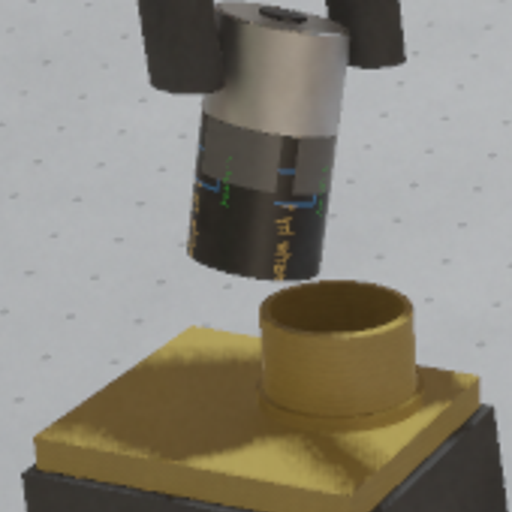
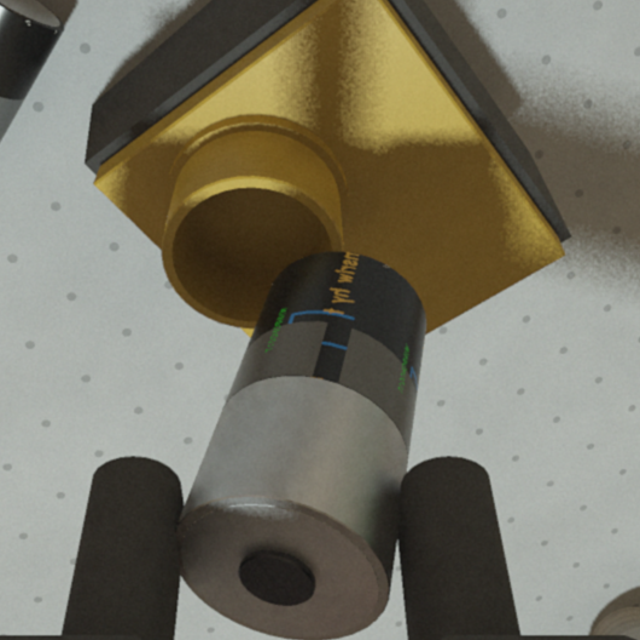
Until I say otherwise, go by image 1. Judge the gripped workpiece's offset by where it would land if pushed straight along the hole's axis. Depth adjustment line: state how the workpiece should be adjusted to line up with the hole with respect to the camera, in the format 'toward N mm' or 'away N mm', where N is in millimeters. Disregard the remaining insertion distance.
away 3.1 mm

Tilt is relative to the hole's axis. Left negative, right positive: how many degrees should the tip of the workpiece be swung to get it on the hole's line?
10°

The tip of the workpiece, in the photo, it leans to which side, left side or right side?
left

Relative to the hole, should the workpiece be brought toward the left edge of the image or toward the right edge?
It should be brought toward the right edge.

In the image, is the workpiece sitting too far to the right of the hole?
No

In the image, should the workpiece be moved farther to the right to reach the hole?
Yes

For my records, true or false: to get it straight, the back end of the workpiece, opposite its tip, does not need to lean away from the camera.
True

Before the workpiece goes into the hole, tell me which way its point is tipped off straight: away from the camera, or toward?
Toward
